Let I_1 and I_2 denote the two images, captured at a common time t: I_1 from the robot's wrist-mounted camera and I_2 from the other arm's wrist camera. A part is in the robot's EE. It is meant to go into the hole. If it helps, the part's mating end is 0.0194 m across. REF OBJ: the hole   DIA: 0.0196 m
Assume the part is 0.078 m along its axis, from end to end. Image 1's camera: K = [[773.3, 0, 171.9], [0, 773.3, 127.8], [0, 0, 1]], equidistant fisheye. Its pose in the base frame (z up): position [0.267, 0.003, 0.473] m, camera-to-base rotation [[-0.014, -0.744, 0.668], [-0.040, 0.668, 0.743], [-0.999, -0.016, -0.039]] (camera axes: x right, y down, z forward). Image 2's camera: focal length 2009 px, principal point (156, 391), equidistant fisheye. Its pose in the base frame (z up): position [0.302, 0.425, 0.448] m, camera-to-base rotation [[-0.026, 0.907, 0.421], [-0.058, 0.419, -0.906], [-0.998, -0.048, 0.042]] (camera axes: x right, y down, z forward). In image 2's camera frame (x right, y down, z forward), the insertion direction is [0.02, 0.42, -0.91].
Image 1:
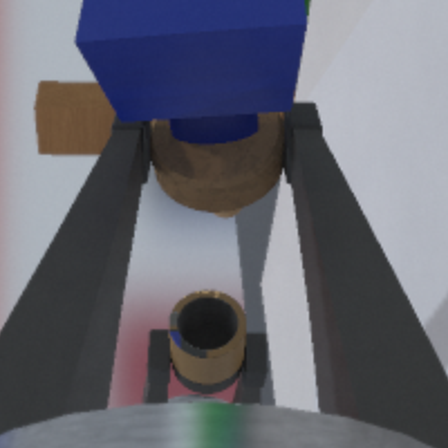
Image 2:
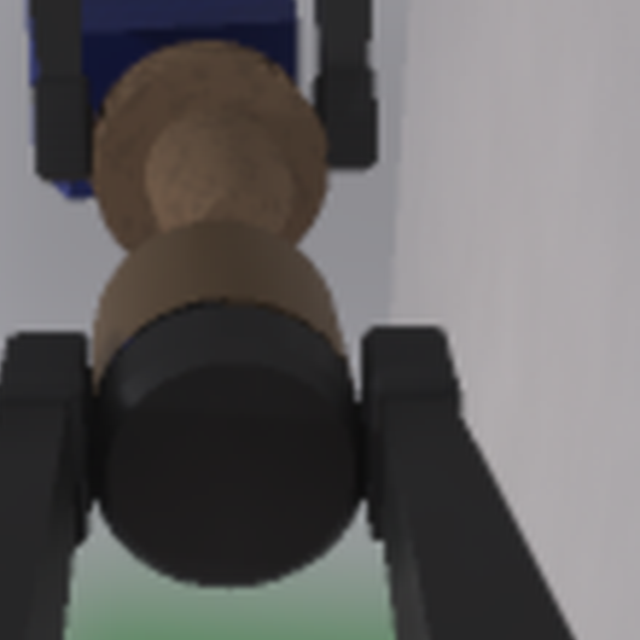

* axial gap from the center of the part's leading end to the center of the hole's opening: 55.2 mm
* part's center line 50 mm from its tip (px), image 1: (206, 76)
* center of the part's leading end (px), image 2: (236, 223)
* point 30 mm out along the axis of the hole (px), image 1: (207, 276)
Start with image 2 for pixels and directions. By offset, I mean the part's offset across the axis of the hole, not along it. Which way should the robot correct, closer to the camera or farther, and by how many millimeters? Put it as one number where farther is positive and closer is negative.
-8.6 mm
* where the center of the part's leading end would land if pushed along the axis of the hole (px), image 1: (223, 301)
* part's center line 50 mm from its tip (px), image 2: (184, 113)
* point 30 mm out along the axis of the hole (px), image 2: (204, 234)
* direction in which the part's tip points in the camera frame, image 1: [0.14, 0.66, 0.74]
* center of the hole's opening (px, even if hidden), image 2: (215, 333)
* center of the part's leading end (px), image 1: (226, 205)
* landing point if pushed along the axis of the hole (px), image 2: (264, 400)
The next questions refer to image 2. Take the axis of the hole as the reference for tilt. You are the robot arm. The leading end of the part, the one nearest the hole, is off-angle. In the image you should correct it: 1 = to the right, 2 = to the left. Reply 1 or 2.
2
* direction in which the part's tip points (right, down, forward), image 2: [0.13, 0.42, -0.90]
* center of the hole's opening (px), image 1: (207, 322)
